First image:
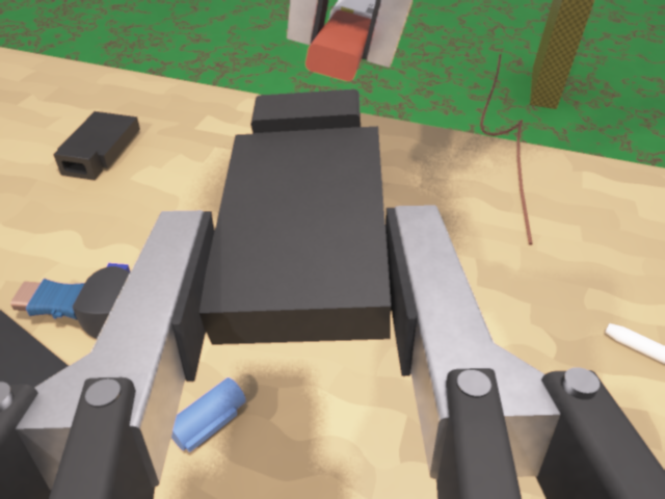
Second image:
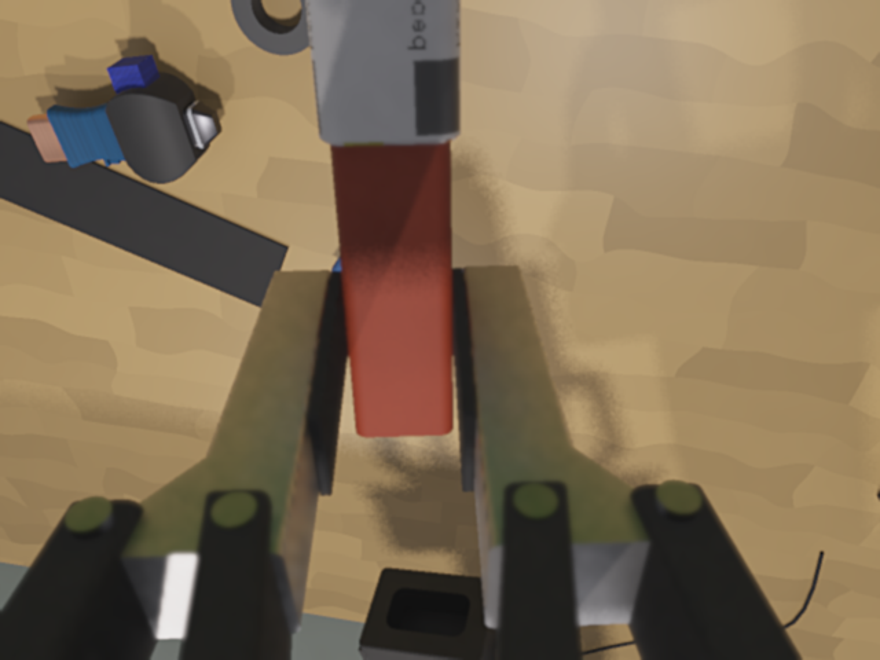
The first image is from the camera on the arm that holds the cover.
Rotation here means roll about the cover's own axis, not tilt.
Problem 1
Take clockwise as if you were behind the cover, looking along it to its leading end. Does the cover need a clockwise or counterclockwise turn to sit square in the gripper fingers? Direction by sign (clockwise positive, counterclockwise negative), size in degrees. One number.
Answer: 4
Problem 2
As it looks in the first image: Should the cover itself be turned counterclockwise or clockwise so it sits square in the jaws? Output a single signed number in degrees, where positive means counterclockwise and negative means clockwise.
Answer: -4
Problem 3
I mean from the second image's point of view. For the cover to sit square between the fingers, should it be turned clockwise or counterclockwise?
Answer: Counterclockwise
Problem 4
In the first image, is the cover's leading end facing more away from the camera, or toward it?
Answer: Away
